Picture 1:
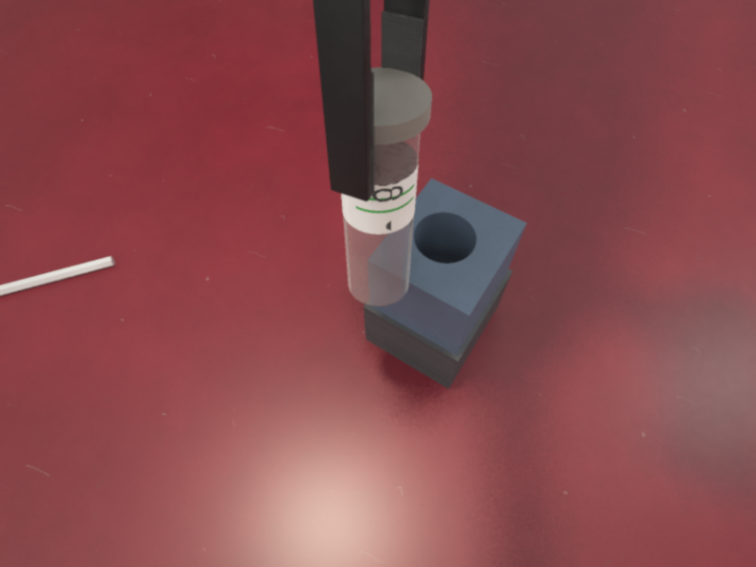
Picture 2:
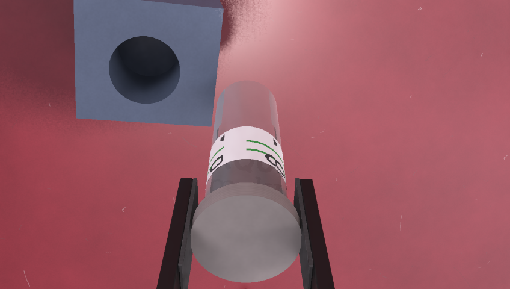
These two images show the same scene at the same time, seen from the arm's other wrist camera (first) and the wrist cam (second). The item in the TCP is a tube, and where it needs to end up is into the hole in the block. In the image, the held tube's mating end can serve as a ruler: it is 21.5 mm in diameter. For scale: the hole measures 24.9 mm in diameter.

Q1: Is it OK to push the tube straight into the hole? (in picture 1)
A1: Not yet. Tilt the tube's tail end 8 deg toward the camera, pivoting on its tip. Move the tube 23.1 mm right and 29.4 mm away from the camera. Then guide it straight in.
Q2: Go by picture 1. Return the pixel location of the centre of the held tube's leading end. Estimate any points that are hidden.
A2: (378, 283)
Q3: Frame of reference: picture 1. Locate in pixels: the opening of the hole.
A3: (445, 237)
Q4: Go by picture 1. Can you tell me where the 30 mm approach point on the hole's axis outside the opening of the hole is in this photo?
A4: (454, 186)
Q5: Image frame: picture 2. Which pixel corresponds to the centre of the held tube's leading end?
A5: (246, 107)
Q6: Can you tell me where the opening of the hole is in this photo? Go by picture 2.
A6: (144, 70)
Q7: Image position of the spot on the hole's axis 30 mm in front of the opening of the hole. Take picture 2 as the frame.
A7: (140, 101)
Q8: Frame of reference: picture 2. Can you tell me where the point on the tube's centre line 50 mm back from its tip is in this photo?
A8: (246, 185)
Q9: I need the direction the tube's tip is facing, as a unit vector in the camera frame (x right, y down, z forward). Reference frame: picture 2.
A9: [0.00, -0.49, 0.87]
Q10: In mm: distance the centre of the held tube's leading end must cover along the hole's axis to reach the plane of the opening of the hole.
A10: 8.9 mm
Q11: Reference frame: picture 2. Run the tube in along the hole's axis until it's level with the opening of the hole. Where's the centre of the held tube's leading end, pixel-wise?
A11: (243, 98)
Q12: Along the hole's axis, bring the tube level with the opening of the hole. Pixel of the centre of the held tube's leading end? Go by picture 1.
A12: (378, 295)
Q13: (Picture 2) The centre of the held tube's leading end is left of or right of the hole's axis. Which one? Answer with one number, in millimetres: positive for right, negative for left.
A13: 34.3
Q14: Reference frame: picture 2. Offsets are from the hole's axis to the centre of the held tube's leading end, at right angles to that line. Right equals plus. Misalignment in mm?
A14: 34.3 mm
